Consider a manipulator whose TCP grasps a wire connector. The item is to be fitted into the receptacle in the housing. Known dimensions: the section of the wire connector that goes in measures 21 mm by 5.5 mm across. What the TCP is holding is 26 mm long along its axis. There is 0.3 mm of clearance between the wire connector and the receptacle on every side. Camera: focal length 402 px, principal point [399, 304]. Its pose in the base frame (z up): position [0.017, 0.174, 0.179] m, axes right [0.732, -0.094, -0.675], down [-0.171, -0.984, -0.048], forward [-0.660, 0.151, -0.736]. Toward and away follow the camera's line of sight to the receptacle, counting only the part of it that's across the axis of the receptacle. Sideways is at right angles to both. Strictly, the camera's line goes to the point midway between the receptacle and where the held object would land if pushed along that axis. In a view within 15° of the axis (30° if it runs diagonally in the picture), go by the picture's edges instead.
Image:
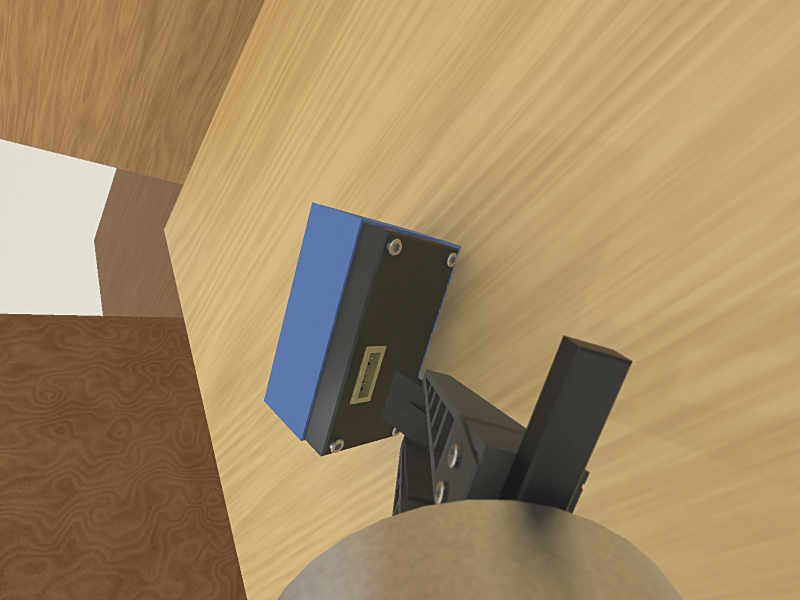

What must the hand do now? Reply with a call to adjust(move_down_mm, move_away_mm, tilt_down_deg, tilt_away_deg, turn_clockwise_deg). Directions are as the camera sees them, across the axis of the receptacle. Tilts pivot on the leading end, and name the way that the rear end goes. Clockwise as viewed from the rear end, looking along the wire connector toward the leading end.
adjust(0.0, 0.0, 0, 0, 0)
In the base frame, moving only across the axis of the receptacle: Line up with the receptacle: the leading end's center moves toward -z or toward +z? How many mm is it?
0.0 mm
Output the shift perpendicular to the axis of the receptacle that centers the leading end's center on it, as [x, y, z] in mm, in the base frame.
[0.0, 0.0, 0.0]
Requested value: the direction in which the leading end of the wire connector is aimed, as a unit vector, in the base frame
[-0.87, 0.50, 0.00]
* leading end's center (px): [392, 392]
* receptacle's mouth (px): [369, 375]
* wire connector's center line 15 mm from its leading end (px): [418, 411]
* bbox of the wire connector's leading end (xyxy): [381, 368, 404, 416]
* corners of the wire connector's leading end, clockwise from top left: [395, 369], [404, 368], [390, 414], [381, 416]
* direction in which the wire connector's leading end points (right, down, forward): [-0.68, -0.34, 0.65]
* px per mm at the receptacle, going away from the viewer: 1.4
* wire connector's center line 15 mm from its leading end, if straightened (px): [418, 411]
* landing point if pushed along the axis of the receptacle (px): [369, 375]
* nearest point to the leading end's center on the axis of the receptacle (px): [392, 392]
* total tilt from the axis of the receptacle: 0 degrees
